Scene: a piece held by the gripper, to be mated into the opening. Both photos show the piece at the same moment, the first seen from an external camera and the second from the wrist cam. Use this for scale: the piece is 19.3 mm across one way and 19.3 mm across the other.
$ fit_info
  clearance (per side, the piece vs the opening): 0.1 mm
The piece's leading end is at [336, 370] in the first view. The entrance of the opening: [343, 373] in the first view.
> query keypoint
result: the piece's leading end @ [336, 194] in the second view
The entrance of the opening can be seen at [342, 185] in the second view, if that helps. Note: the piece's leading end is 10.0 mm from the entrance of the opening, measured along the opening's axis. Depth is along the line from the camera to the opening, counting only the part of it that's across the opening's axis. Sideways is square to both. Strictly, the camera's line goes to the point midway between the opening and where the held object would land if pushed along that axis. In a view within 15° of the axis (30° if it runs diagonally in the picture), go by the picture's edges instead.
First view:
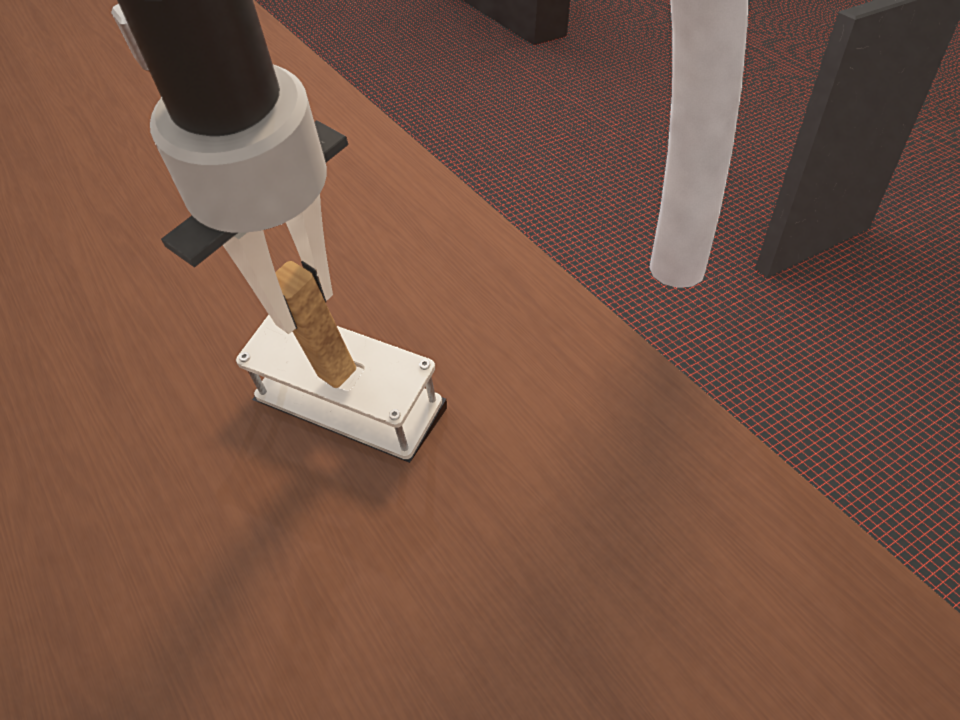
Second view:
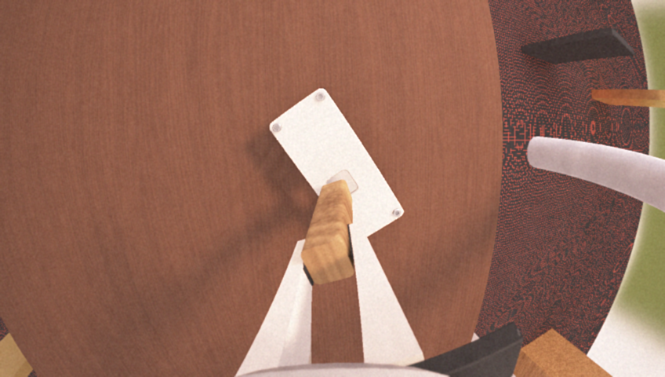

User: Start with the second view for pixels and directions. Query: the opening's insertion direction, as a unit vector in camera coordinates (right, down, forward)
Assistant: [-0.01, -0.32, 0.95]
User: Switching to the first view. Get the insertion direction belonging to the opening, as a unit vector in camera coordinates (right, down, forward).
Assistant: [0.06, 0.57, 0.82]
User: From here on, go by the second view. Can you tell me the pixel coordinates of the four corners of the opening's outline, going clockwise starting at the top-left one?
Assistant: [324, 182], [345, 168], [359, 189], [338, 202]
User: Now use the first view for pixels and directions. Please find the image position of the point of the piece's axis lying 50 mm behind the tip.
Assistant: [311, 323]
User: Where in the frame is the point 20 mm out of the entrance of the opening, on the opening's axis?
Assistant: [337, 354]
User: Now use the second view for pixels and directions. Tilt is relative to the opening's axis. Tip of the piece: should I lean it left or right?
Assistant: Left.
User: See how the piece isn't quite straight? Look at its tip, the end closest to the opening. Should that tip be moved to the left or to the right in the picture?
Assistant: Left
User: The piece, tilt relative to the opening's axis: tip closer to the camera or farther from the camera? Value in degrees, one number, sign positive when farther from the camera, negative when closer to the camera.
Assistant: +1
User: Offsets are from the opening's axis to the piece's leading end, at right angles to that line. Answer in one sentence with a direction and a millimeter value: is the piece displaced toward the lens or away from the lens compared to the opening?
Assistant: It is displaced 2.6 mm away from the lens.
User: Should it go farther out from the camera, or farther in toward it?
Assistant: Farther in toward the camera, 2.6 mm.
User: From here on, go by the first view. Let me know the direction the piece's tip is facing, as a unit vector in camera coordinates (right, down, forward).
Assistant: [0.13, 0.54, 0.83]
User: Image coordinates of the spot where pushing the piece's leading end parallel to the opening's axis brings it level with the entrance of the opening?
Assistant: [340, 379]
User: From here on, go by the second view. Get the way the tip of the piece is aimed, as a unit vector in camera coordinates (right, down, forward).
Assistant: [0.06, -0.31, 0.95]
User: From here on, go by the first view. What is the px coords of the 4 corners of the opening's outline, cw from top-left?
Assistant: [338, 356], [365, 366], [349, 390], [322, 380]
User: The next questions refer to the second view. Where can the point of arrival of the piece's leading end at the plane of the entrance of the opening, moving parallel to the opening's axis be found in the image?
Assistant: [336, 189]
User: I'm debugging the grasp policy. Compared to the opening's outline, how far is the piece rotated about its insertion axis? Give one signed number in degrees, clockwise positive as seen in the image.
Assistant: 14°
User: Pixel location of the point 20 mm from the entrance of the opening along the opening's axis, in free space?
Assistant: [343, 194]
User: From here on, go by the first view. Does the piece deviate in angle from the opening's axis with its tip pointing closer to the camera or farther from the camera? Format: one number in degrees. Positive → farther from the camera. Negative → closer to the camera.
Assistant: 0
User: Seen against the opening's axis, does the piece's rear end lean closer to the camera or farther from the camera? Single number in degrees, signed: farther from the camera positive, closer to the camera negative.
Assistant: 0
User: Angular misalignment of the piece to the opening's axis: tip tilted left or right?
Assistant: right
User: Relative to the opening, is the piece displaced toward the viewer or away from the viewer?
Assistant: Toward the viewer
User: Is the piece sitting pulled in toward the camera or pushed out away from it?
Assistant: Pulled in toward the camera, 3.6 mm.
